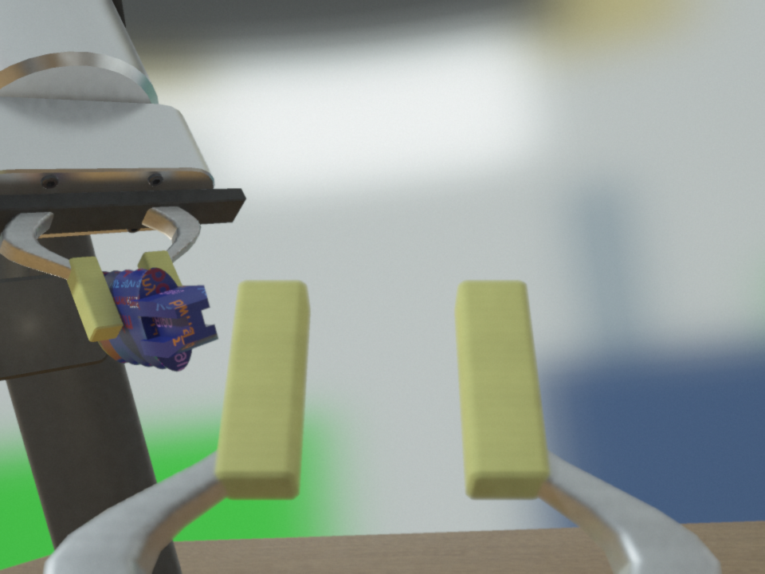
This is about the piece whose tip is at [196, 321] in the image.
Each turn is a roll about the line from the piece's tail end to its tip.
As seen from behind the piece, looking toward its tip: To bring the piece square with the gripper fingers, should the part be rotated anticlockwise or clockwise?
Anticlockwise

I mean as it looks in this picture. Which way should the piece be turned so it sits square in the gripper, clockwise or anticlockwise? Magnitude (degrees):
10° clockwise

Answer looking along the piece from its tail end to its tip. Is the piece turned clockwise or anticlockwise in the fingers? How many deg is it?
10° clockwise
